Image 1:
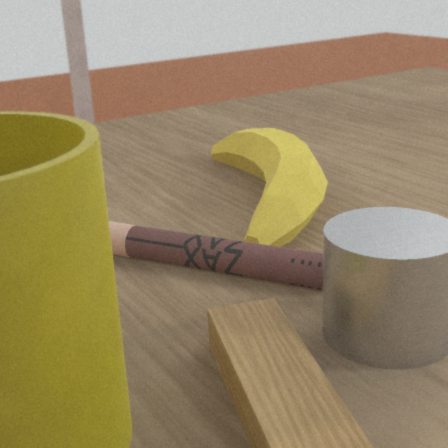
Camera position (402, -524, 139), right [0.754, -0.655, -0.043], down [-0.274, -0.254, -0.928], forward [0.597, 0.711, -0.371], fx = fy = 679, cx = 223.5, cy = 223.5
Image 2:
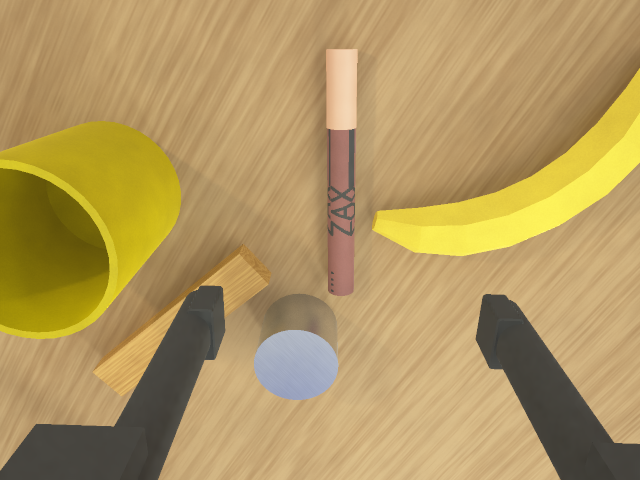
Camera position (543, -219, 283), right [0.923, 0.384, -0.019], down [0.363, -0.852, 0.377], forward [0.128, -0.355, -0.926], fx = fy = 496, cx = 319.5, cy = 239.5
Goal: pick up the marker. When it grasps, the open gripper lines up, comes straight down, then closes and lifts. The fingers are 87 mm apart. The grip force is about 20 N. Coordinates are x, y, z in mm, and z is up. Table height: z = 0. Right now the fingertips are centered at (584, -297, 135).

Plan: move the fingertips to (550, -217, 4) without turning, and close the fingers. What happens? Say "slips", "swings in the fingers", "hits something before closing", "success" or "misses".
success

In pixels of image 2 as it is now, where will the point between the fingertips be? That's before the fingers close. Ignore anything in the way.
(344, 40)

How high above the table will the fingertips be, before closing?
4 mm
